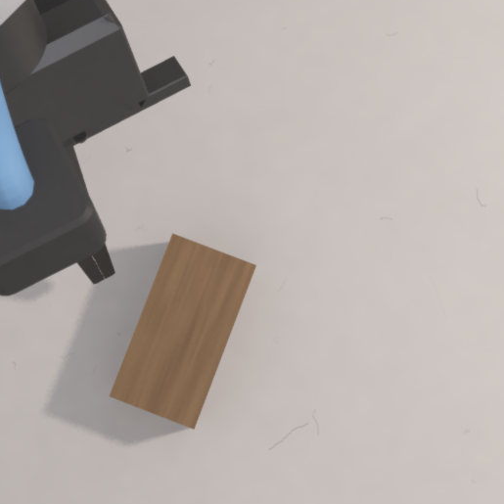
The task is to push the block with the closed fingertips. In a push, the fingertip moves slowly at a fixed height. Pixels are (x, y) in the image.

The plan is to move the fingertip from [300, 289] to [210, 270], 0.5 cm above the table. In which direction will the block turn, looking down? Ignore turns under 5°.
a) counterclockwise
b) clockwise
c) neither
a
